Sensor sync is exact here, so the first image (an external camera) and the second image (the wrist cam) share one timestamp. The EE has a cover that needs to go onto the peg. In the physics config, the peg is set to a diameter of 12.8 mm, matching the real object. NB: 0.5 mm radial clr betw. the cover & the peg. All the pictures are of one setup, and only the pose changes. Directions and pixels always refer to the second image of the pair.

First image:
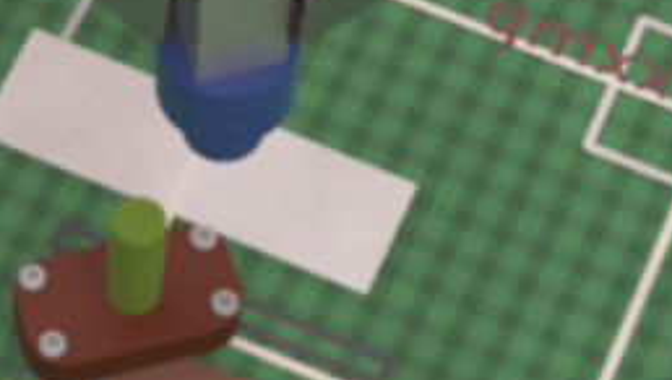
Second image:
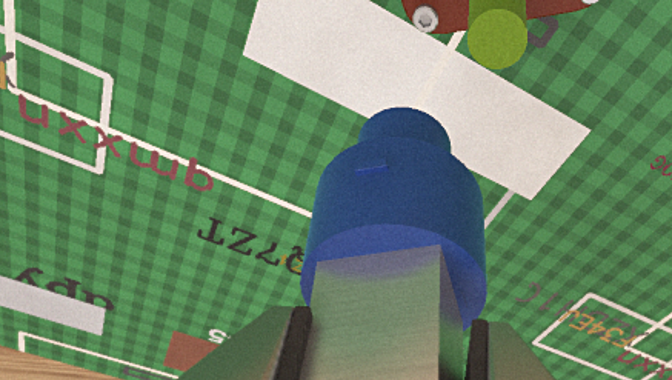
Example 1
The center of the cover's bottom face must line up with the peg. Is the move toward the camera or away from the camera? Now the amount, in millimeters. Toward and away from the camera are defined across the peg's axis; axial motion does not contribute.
toward, 8.5 mm

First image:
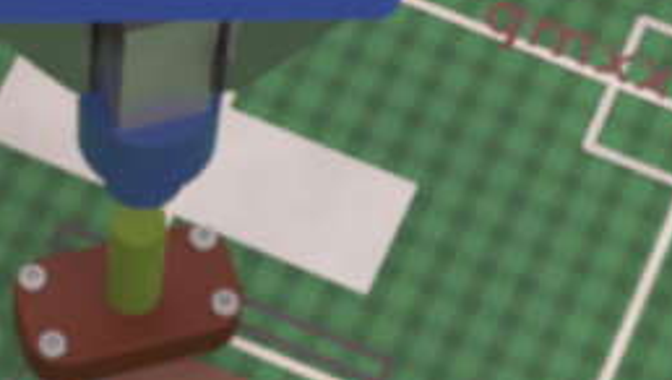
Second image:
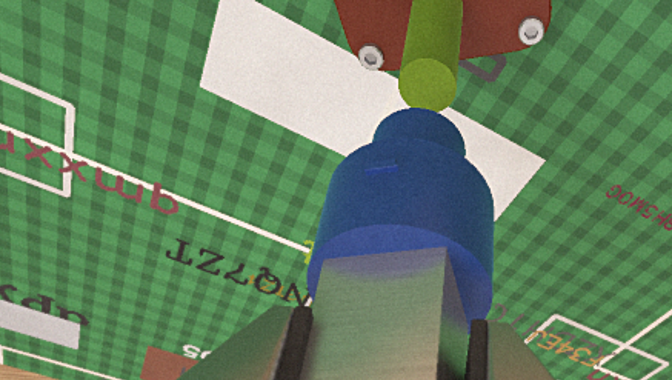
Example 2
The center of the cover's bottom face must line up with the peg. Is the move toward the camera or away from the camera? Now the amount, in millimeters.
0.0 mm

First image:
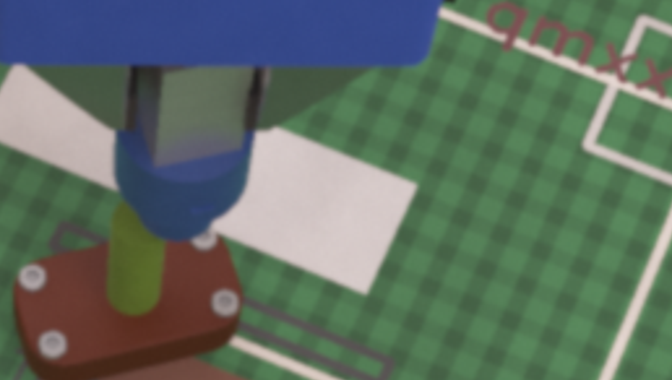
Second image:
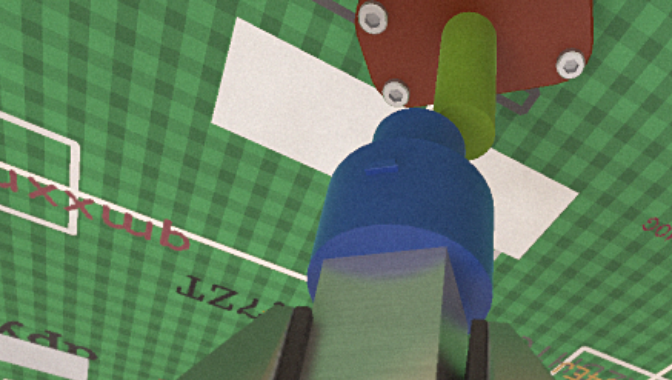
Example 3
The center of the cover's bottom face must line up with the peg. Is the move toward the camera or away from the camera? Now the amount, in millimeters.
toward, 2.7 mm
